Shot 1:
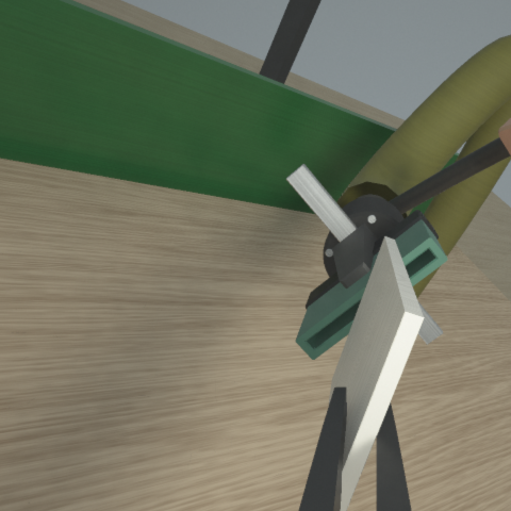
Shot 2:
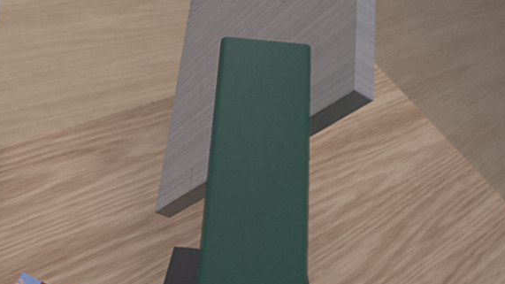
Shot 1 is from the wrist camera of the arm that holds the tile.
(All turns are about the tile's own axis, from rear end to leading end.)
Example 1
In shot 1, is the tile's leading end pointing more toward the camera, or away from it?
away
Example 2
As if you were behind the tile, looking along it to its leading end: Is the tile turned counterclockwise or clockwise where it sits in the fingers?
clockwise
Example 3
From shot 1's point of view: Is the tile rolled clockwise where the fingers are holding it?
yes
